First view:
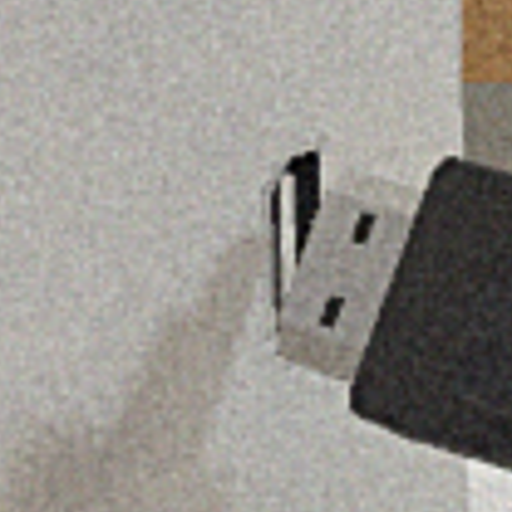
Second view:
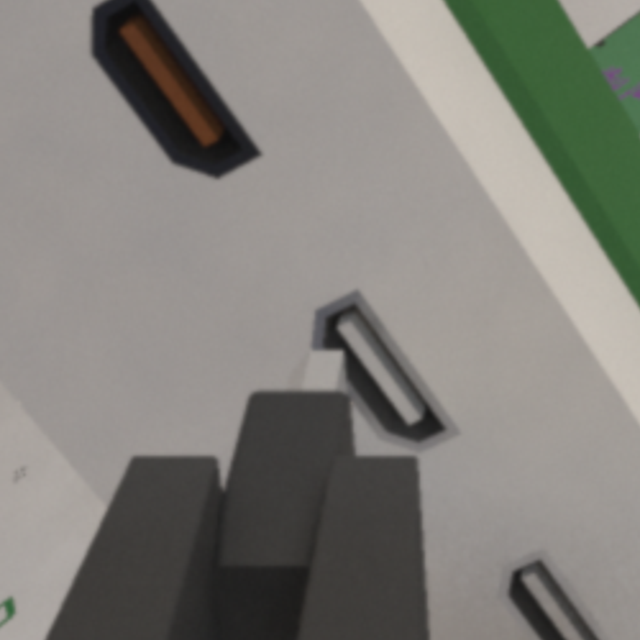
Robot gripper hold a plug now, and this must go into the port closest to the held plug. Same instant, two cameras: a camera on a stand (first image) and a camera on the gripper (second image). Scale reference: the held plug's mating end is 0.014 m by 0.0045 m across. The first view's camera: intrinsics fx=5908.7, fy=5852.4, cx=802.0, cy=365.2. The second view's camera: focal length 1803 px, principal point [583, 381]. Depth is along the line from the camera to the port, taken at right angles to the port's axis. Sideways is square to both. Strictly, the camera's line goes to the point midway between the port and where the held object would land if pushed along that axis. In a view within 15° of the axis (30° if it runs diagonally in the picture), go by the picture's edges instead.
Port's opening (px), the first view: [296, 254]
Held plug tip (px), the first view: [316, 264]
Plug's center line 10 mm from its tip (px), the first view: [430, 298]
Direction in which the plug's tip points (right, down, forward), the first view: [-0.82, -0.24, 0.52]
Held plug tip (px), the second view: [323, 418]
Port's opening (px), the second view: [378, 378]
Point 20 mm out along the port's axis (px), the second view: [332, 514]
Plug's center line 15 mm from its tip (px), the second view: [300, 530]
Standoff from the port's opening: 5.3 mm
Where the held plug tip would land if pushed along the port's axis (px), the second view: [335, 385]
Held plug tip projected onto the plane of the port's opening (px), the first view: [259, 251]
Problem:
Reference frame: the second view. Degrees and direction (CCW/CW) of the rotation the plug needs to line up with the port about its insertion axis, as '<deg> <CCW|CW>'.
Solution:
30.5 CCW
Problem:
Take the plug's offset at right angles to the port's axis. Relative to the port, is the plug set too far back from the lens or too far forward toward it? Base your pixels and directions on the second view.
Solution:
Too far back from the lens, 2.2 mm.
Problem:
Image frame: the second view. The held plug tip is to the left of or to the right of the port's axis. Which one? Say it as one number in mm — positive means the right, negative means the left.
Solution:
-3.3
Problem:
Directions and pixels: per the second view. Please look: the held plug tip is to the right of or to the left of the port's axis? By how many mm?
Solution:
3.3 mm left
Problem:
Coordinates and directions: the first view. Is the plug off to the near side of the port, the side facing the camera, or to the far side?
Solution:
near
